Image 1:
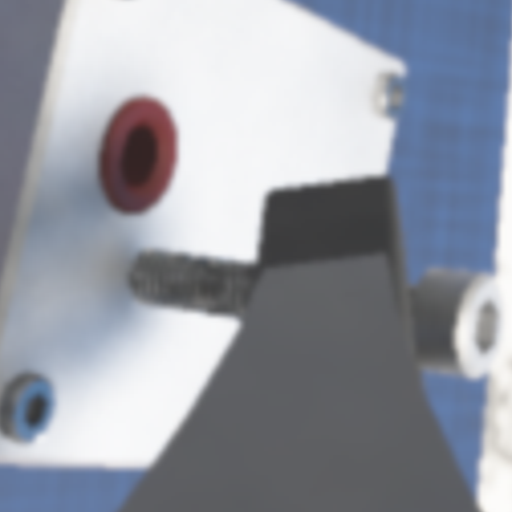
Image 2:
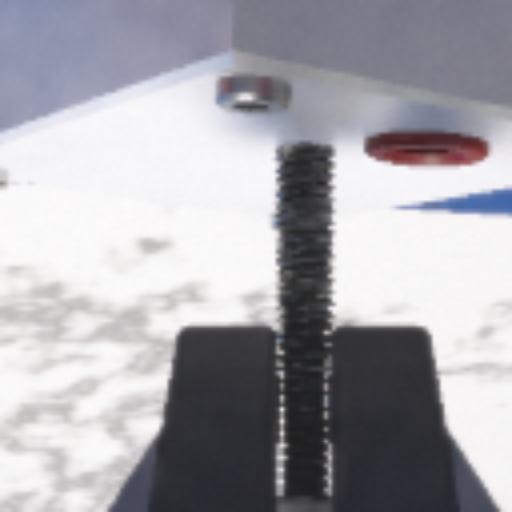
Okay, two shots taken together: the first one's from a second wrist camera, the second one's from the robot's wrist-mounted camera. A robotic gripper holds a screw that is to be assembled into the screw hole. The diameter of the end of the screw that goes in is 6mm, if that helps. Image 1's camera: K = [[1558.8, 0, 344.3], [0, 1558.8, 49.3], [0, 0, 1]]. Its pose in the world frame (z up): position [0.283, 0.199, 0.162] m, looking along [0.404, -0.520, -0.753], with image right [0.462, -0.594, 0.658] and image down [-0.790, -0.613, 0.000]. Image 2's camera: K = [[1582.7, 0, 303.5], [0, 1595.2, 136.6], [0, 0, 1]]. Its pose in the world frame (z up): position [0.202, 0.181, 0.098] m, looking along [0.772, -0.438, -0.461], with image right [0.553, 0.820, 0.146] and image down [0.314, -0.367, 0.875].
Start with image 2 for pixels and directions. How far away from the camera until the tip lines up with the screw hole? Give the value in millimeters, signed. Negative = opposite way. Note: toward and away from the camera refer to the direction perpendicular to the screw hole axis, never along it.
3.8
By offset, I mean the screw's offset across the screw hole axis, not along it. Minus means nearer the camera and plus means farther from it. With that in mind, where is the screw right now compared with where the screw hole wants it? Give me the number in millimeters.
-3.8 mm
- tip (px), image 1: (144, 275)
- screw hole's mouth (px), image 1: (146, 156)
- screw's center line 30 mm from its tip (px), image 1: (404, 314)
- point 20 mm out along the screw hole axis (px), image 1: (315, 181)
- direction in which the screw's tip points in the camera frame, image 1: [-0.86, -0.04, 0.51]
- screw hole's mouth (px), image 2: (426, 156)
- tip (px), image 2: (305, 147)
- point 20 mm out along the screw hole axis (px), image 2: (419, 364)
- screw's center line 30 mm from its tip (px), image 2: (305, 470)
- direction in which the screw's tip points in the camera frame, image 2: [0.00, -0.98, 0.19]
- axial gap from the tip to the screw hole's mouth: 0.3 mm
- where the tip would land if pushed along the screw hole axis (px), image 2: (305, 144)
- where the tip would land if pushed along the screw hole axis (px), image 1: (142, 275)
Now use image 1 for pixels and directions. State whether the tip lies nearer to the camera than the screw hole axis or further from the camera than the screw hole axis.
further
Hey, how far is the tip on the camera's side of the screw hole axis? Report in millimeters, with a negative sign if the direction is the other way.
-3.2
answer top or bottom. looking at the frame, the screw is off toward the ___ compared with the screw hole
bottom
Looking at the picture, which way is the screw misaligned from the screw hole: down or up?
Down
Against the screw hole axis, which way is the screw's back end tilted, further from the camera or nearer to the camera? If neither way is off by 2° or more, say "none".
none
